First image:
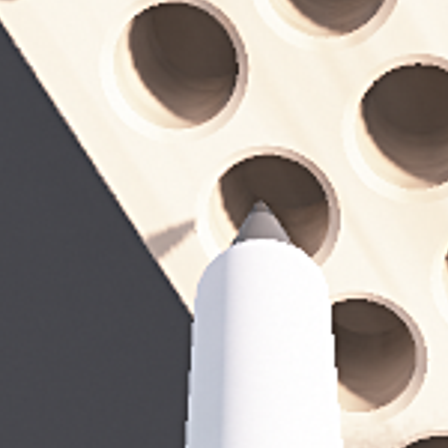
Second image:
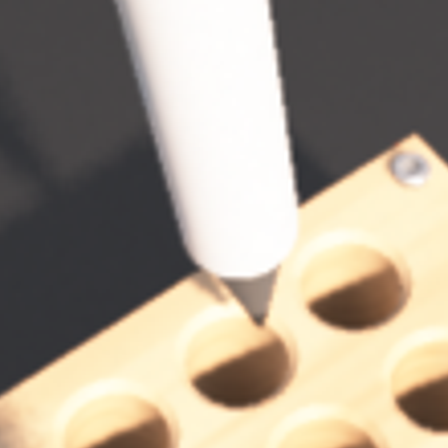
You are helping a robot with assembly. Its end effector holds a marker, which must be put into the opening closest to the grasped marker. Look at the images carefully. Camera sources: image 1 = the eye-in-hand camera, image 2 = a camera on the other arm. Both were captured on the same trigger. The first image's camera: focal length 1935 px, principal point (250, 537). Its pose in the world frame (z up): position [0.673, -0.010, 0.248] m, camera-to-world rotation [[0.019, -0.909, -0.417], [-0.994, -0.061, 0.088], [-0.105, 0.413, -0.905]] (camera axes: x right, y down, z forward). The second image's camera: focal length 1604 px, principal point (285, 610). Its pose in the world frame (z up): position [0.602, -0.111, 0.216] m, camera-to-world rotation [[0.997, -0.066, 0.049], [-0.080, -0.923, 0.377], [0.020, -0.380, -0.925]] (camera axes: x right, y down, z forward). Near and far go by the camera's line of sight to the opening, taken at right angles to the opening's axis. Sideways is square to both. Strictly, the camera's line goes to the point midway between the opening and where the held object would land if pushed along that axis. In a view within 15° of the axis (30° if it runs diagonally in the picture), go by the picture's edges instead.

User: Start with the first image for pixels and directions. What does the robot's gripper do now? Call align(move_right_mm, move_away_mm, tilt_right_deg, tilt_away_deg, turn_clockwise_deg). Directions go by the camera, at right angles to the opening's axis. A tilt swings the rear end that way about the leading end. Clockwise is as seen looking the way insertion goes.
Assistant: align(1.2, 3.2, -8, -4, 0)
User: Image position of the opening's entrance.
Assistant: (267, 218)
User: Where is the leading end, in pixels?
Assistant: (260, 207)
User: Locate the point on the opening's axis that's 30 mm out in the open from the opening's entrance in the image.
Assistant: (240, 290)
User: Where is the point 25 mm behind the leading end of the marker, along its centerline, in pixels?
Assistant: (261, 292)
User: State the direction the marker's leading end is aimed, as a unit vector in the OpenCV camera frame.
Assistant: [0.00, -0.51, 0.86]
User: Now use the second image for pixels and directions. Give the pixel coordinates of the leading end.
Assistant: (260, 324)
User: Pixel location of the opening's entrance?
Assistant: (236, 356)
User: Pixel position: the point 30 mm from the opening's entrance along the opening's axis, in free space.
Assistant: (234, 232)
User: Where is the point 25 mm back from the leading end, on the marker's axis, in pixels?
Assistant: (242, 236)
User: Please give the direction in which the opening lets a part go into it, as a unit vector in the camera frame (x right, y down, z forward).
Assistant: [-0.02, 0.38, 0.92]
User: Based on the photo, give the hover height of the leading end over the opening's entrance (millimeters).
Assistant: 8.0 mm
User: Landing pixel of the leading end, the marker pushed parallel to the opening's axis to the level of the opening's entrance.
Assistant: (260, 354)
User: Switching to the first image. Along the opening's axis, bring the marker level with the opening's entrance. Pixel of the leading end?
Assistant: (267, 190)
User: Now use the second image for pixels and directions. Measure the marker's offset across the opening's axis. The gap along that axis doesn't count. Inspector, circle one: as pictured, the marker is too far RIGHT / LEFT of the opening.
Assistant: Right
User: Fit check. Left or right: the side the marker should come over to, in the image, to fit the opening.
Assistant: Left
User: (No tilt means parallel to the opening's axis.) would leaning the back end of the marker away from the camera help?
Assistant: yes
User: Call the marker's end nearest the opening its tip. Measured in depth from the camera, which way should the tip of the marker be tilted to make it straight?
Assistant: Toward the camera
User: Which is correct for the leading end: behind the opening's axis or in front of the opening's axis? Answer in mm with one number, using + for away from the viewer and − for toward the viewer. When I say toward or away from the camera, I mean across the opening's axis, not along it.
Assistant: 0.4
